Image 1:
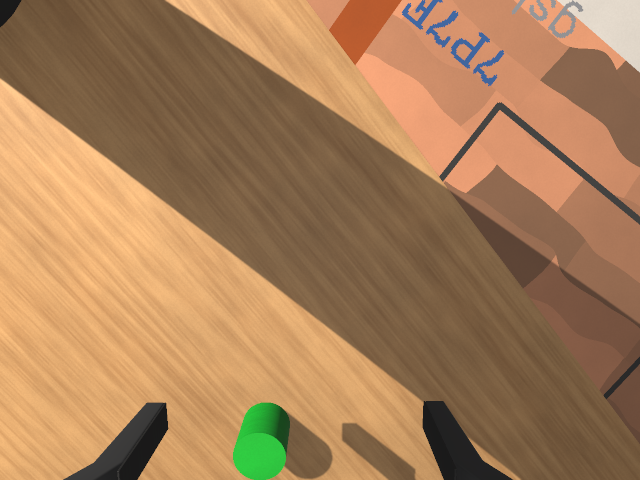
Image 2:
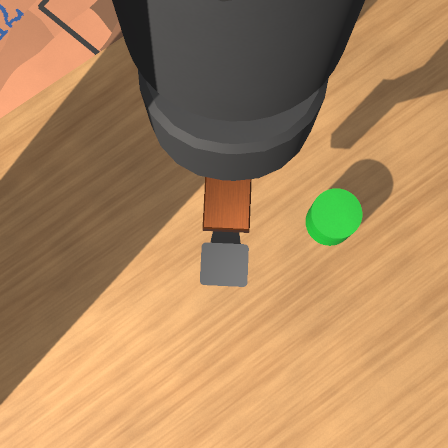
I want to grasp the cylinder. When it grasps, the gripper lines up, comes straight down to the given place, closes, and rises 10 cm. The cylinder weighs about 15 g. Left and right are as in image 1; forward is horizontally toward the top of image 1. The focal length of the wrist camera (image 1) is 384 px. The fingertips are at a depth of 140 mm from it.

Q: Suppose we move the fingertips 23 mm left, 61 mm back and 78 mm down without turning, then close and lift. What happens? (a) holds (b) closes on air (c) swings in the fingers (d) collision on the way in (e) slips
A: a

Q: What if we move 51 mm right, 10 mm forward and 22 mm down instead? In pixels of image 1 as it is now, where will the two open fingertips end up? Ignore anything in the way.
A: (308, 361) and (532, 359)

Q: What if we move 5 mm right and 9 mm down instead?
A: (189, 402) and (430, 400)
